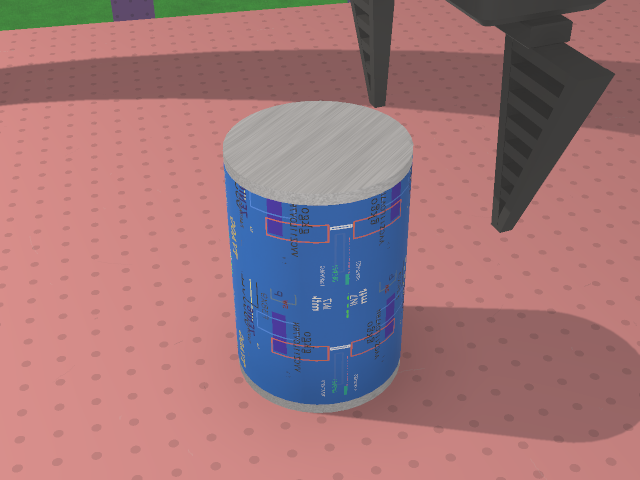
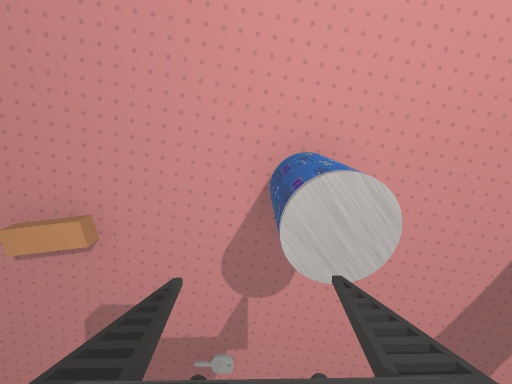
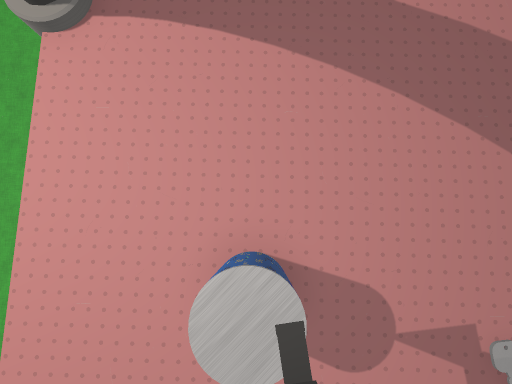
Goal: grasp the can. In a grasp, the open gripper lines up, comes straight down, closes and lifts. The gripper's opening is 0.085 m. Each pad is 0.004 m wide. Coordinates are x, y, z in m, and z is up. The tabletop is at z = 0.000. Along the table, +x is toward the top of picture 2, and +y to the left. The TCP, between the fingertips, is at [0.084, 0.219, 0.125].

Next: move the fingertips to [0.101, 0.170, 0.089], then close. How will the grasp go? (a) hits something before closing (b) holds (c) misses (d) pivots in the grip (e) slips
b

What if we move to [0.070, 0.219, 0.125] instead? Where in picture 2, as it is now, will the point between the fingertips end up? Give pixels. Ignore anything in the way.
[257, 300]

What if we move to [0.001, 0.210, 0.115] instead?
[270, 373]
